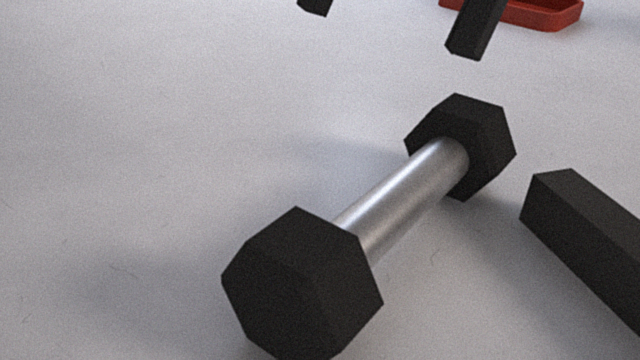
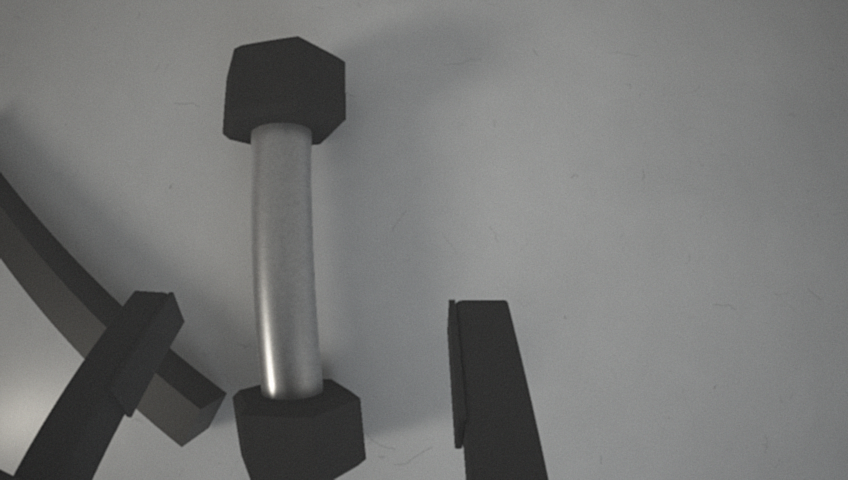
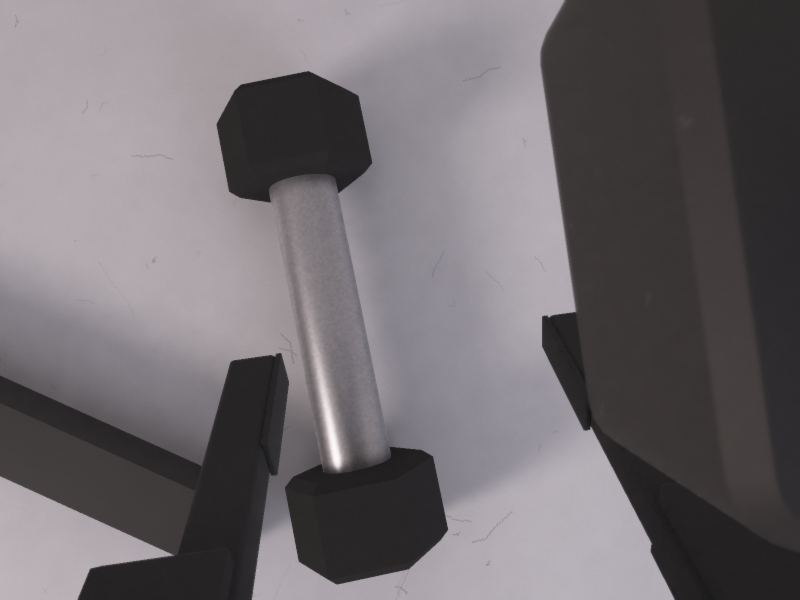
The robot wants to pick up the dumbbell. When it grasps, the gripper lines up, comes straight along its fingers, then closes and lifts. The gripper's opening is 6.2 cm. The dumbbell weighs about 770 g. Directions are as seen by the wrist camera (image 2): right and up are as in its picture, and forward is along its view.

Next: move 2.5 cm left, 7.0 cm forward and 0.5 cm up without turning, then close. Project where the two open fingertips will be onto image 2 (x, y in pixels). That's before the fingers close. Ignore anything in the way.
[218, 265] and [370, 268]

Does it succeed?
Yes.
